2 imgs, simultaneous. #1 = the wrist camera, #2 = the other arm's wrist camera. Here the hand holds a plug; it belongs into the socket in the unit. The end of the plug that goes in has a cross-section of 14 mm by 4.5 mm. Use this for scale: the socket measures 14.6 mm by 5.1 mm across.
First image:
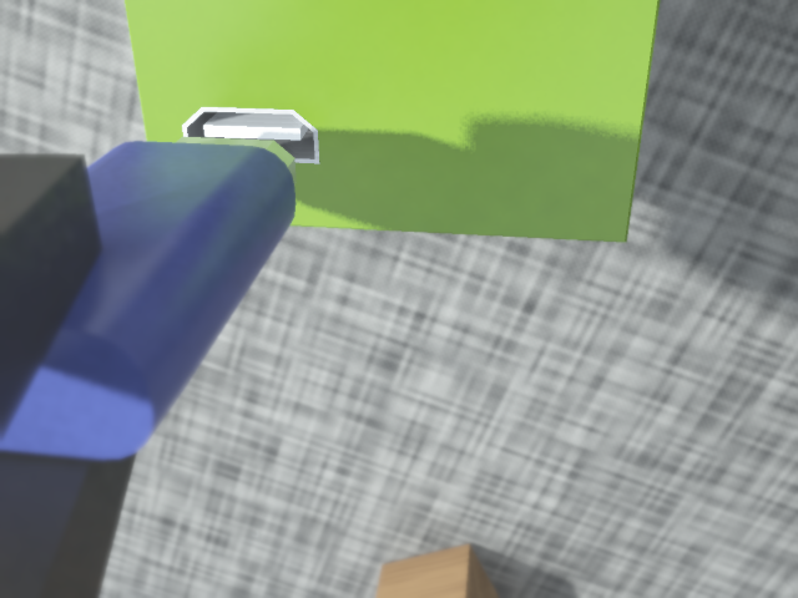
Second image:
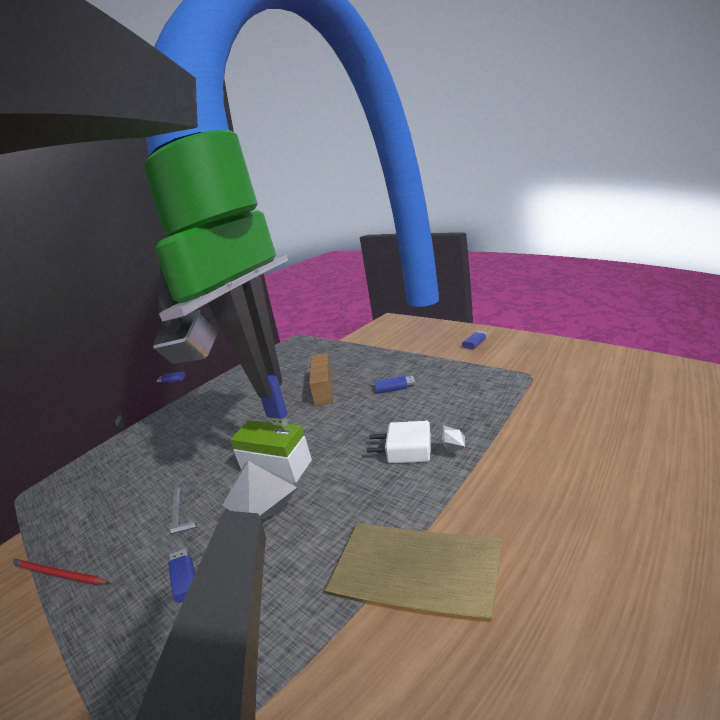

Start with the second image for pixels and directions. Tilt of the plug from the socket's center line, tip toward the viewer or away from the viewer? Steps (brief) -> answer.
If it were straight, the plug would be seen about 59° from end-on
It's seen about 58° from end-on
Its rear end leans 59 - 58 = 1° toward the viewer, so its tip points away from the viewer
Answer: away
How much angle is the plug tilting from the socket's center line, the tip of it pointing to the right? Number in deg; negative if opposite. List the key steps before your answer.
Tip at [279, 424]
20 mm back along its center line: [273, 403]
If it were straight, that would be at [273, 403]
The difference has a component of 0.2 px to the left
At about 1.24 px/mm, that's 0.2 / 1.24 = 0.2 mm
Its rear end leans asin(0.2 / 20) = 1° that way, so its tip points to the right
Answer: 1
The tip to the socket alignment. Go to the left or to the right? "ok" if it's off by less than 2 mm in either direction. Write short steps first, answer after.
Tip at [279, 424], socket at [282, 431]
Gap along the axis ≈ 7.6 mm
Pushed straight in, it lands at [282, 431]
Its miss has a component of 0.1 px to the left
Scale that way ≈ 1.19 px/mm
Offset = 0.1 / 1.19 = 0.1 mm
Answer: ok
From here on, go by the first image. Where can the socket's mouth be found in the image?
[250, 134]
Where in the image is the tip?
[230, 158]
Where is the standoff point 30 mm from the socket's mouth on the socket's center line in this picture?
[148, 253]
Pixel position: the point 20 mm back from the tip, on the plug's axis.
[156, 234]
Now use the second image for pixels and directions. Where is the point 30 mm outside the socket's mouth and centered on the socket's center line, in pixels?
[272, 400]
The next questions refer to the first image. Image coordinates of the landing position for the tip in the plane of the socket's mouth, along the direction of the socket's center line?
[250, 135]
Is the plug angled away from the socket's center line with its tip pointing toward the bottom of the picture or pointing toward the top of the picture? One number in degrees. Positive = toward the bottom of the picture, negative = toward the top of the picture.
2
